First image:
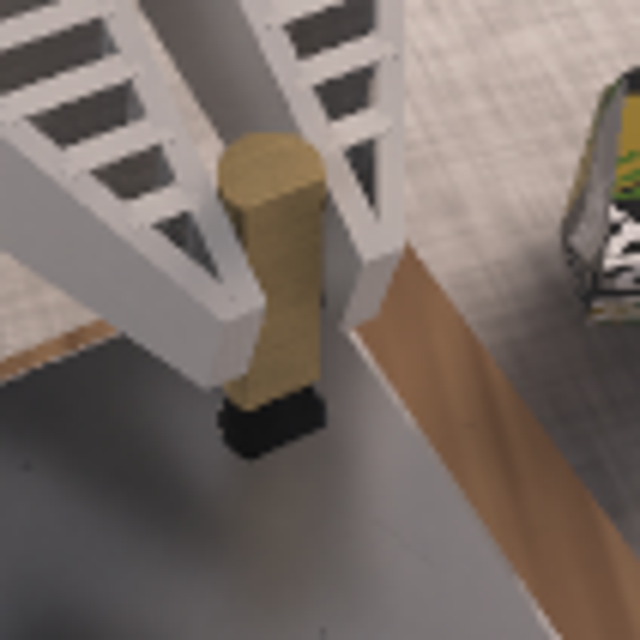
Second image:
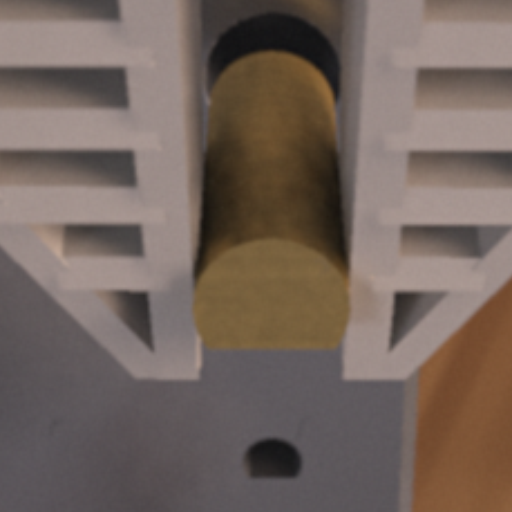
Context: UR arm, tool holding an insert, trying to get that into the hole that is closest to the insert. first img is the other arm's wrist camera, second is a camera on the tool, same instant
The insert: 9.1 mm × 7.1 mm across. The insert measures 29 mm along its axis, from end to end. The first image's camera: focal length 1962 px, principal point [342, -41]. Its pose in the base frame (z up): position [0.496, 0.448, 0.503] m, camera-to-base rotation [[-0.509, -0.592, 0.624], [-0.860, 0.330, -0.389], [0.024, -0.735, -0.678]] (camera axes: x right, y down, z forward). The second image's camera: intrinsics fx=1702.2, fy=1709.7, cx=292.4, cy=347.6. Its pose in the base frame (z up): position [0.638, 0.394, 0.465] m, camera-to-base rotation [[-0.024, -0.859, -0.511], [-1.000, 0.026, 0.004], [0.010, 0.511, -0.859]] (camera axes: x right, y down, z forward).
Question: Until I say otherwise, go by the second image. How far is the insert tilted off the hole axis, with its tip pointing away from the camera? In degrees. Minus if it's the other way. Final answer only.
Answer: 0
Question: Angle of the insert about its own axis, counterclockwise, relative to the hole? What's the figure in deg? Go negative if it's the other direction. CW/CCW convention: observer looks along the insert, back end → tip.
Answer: 0
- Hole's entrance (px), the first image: [272, 417]
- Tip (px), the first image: [270, 374]
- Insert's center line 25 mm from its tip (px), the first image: [270, 199]
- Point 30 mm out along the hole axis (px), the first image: [272, 212]
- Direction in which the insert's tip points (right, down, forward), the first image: [-0.03, 0.73, 0.68]
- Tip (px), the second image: [271, 112]
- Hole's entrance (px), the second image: [273, 79]
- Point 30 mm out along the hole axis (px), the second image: [273, 268]
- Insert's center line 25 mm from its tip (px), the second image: [271, 280]
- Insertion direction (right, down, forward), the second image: [-0.01, -0.51, 0.86]
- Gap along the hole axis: 7 mm
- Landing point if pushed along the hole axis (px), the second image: [271, 77]
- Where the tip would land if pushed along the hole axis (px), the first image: [270, 416]
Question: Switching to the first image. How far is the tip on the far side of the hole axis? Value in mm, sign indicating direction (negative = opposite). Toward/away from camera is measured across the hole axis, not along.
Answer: 0
